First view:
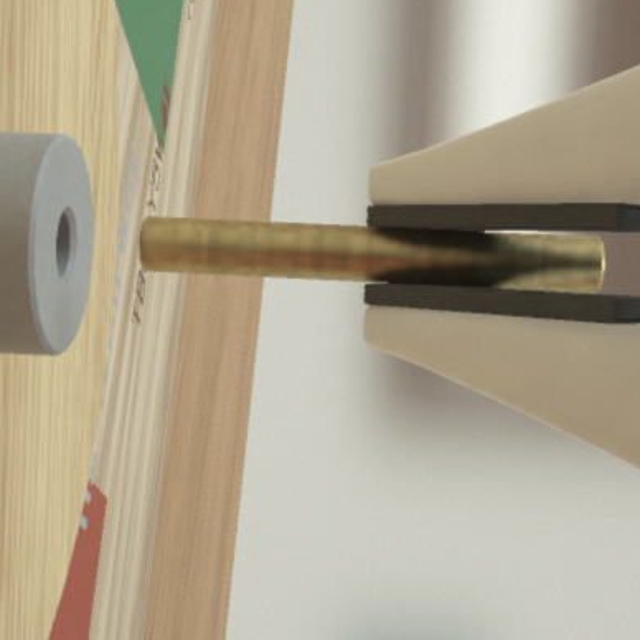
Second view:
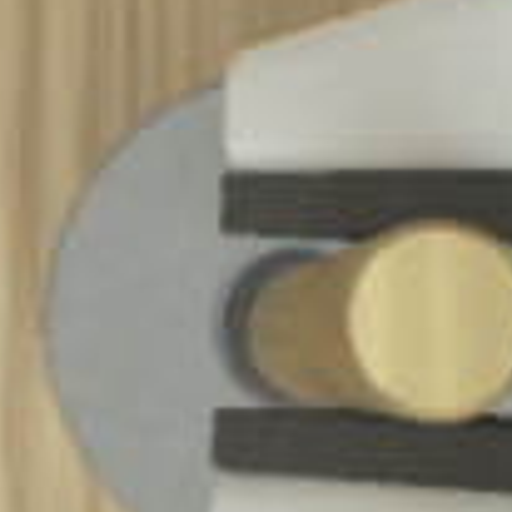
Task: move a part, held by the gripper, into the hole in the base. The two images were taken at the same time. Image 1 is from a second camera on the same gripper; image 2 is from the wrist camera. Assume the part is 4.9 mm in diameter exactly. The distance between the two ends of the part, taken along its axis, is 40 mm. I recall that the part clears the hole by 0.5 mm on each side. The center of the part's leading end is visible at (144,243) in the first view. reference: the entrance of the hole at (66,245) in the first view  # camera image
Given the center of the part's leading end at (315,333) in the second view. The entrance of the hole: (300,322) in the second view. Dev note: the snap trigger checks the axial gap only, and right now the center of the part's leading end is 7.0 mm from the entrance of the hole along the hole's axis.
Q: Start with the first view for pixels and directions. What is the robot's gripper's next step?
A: It's lined up and straight, so slide it straight in.
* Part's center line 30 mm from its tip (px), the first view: (484,259)
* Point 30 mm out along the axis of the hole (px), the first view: (403,258)
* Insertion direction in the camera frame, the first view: [-1.00, -0.04, 0.08]
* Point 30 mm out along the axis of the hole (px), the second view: (382,319)
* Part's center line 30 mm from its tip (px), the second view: (398,324)
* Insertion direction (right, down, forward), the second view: [0.01, 0.01, 1.00]
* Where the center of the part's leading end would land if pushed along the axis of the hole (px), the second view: (299,333)
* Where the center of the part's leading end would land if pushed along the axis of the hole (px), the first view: (67,240)
